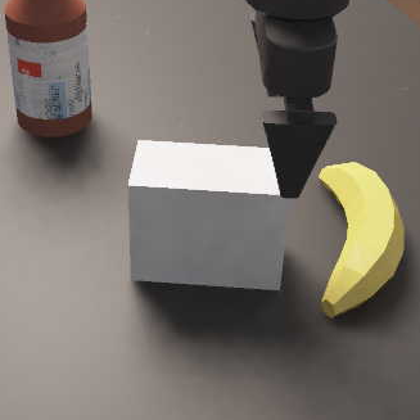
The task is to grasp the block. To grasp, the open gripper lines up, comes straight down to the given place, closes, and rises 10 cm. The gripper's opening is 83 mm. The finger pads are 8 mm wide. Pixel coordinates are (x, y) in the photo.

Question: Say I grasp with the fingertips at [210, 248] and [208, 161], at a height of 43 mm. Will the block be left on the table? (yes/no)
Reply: no
